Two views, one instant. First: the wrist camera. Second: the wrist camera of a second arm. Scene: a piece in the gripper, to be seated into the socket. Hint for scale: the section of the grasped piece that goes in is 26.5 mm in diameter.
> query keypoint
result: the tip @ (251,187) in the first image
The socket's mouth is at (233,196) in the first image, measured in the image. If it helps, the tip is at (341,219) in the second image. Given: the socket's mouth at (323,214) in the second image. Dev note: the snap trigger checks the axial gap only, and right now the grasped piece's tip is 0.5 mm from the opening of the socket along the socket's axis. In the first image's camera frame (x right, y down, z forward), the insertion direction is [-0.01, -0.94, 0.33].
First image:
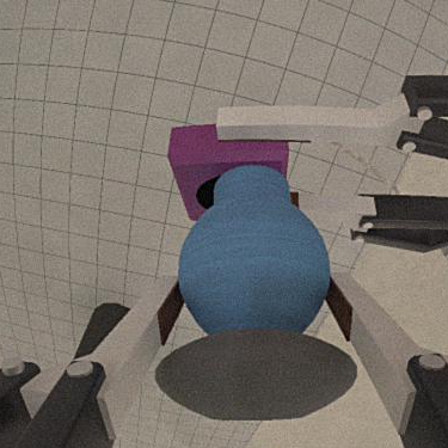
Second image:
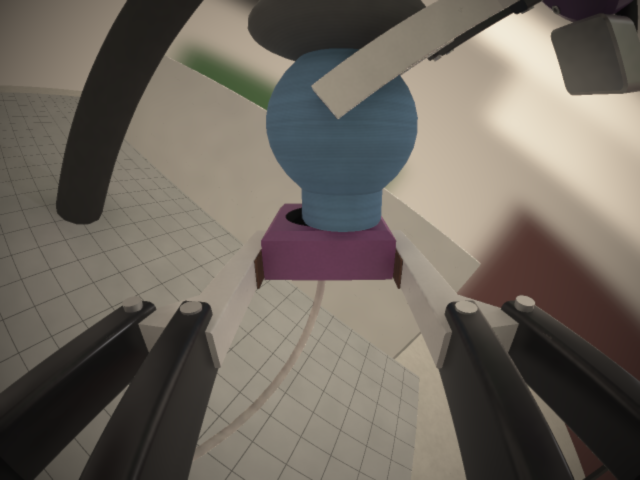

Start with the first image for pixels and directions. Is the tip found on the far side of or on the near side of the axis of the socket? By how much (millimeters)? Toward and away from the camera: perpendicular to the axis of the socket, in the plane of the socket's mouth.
6.6 mm to the near side
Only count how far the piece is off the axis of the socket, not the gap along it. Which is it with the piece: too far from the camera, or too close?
Too close to the camera, 6.6 mm.
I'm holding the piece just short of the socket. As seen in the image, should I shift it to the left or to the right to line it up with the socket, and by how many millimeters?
To the left, 6.9 mm
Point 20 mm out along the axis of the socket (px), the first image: (232,245)
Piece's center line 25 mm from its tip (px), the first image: (253,251)
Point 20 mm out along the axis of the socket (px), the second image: (322,159)
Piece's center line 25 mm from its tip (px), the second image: (341,144)
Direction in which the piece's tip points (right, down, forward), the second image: [0.01, 0.93, 0.36]
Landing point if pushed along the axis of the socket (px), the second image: (341,220)
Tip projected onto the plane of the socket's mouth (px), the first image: (251,186)
